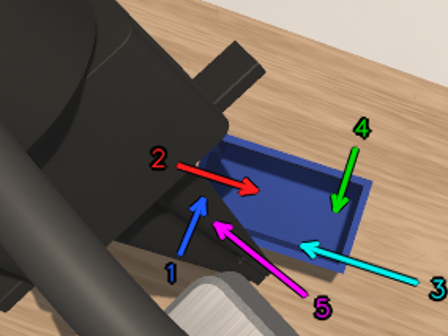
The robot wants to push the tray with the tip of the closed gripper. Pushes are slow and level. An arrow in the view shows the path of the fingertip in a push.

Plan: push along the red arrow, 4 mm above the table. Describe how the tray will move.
It slides along with almost no turn.
